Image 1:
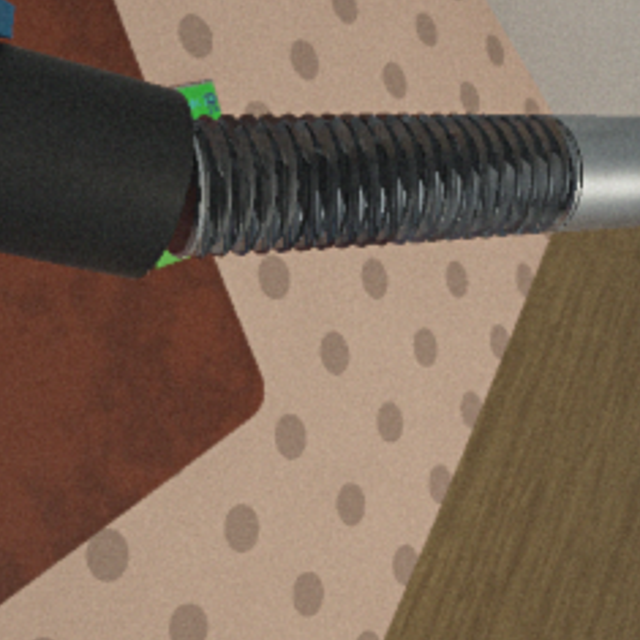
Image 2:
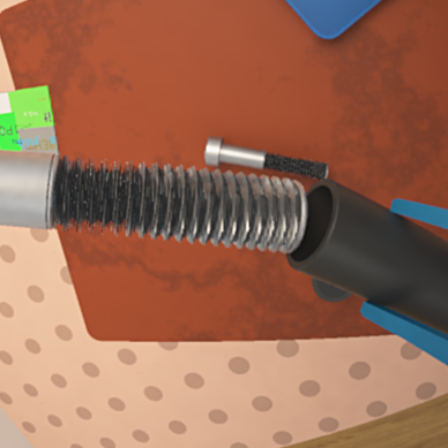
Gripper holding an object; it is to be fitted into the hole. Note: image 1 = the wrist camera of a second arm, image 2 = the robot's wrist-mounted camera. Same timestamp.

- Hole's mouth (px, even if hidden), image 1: (153,184)
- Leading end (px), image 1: (171,187)
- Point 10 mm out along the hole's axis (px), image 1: (221,200)
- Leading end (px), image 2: (293,216)
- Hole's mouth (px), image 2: (310,223)
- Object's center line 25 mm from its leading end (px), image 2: (203,206)
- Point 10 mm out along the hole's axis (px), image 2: (278,209)
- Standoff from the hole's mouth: 3.8 mm
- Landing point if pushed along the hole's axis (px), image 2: (305,221)
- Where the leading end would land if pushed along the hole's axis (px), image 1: (145,181)

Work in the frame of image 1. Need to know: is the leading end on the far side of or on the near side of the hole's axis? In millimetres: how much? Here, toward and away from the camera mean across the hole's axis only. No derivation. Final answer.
3.3 mm to the far side

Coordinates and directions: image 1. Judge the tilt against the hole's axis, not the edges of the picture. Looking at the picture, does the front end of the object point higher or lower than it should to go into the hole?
lower

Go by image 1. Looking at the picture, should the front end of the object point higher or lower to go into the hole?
higher

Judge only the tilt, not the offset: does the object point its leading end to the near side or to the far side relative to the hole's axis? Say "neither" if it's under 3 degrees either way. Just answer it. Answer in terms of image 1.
neither
